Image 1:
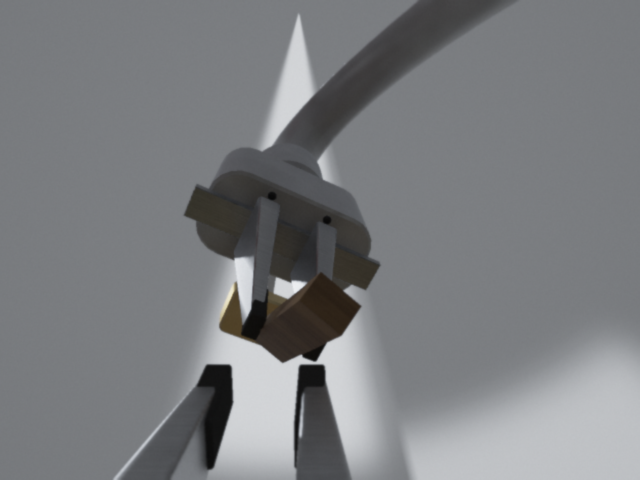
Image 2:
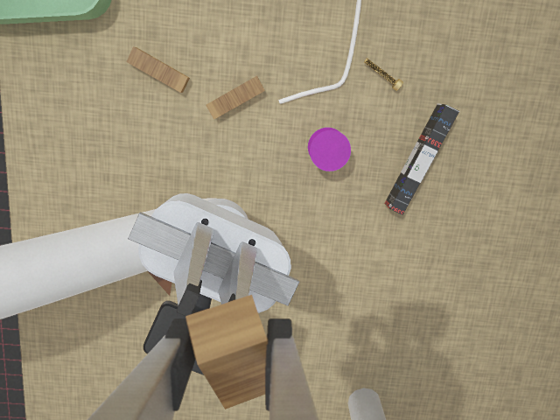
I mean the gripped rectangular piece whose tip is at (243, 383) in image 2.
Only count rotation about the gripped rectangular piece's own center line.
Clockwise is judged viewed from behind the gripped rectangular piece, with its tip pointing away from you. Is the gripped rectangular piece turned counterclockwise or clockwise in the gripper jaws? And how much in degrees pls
Counterclockwise, 19.5°

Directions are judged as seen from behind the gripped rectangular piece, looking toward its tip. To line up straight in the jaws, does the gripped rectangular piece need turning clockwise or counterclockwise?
Clockwise

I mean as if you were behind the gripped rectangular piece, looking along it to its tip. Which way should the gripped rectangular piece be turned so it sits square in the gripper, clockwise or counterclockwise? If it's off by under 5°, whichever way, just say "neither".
Clockwise

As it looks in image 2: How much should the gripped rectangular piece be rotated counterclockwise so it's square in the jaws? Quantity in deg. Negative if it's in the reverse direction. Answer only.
-19.5

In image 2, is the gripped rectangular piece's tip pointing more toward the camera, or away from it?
Away
